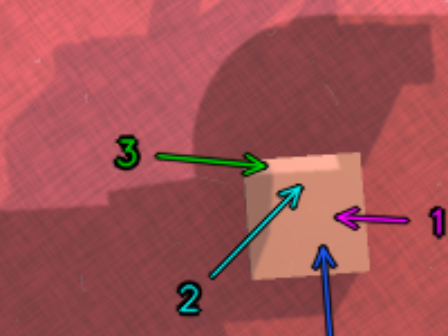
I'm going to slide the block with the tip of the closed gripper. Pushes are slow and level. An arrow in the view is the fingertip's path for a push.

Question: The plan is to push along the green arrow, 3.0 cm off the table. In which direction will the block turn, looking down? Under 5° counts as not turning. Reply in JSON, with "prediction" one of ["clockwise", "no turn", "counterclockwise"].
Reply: {"prediction": "clockwise"}

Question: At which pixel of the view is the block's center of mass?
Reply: [303, 218]

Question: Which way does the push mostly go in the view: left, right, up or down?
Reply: right
